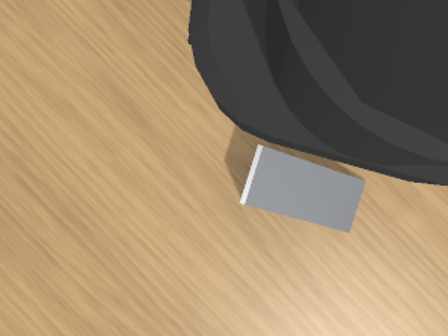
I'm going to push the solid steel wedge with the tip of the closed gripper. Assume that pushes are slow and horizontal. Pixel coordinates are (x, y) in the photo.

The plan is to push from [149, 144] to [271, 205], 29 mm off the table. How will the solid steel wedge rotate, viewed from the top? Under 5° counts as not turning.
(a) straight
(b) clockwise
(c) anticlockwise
c
